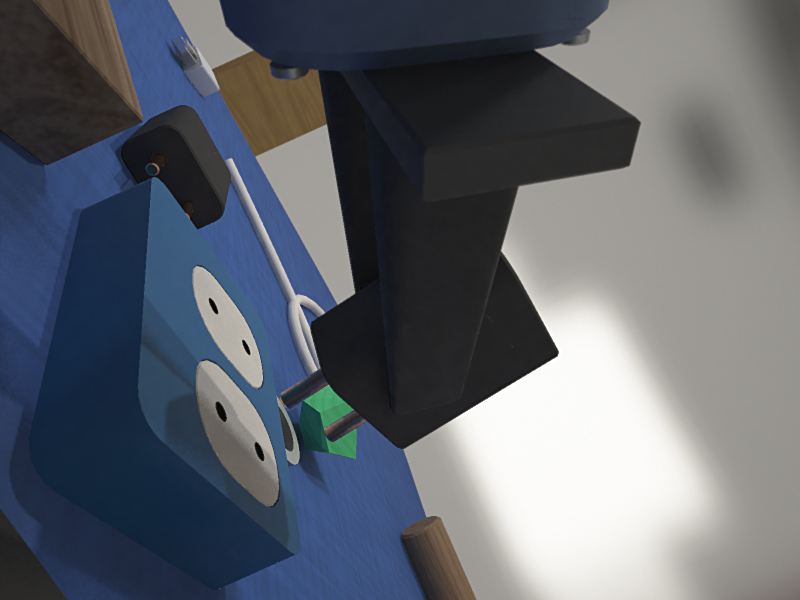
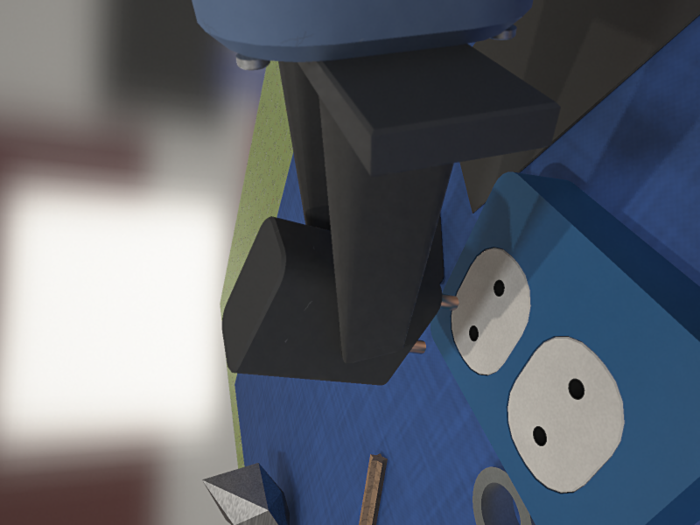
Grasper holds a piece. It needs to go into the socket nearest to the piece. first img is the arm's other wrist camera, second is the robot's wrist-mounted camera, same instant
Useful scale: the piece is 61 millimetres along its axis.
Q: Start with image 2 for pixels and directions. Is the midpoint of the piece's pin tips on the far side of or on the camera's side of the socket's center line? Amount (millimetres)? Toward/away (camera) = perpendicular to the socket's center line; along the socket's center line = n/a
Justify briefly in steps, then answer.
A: Image 2: tip at (438, 326), socket at (485, 311)
Image 1: tip at (307, 419), socket at (241, 432)
Let g be the gap along the axis, d the offset away from image 2's camera, and s the offset downward in image 2
s ≈ 4.7 mm
In image 2 it looks 14.1 mm out along the axis: 0.79 g + 0.61 d - 0.01 s = 14.1
In image 1 it looks 3.8 mm across the axis (down is positive): 1.0 d - 0.02 s = 3.8
Solving: g = 14.9 mm, d = 3.9 mm
Answer: Far side, 3.9 mm
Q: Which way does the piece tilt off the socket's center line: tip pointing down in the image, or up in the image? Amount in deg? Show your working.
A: Tip at (438, 326)
50 mm back along its center line: (290, 301)
If it were straight, that would be at (279, 325)
The difference has a component of 23.6 px up in the image
At about 3.8 px/mm, that's 23.6 / 3.8 = 6.2 mm
Its tail end leans asin(6.2 / 50) = 7° that way, so its tip points down in the image
Answer: Down, 7 degrees
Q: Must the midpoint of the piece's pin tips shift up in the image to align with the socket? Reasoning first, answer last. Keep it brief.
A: Tip at (438, 326), socket at (485, 311)
Gap along the axis ≈ 14.9 mm
Pushed straight in, it lands at (478, 326)
Its miss has a component of 14.9 px down in the image
Scale that way ≈ 3.2 px/mm
Offset = 14.9 / 3.2 = 4.7 mm
Answer: Yes
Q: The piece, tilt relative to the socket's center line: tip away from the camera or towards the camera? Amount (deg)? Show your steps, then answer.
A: If it were straight, the piece would be seen about 58° from end-on
It's seen about 50° from end-on
Its tail end leans 58 - 50 = 8° towards the camera, so its tip points away from the camera
Answer: Away, 8 degrees
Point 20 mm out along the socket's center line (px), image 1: (316, 398)
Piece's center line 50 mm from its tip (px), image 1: (477, 313)
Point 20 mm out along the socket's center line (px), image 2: (430, 310)
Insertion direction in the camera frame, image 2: [0.92, 0.05, 0.38]
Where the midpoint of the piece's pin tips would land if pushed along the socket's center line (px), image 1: (252, 443)
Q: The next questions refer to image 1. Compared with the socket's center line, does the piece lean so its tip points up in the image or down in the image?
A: Down
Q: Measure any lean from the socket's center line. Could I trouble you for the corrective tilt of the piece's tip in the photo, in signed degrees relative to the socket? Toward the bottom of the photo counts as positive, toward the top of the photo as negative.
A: -7°
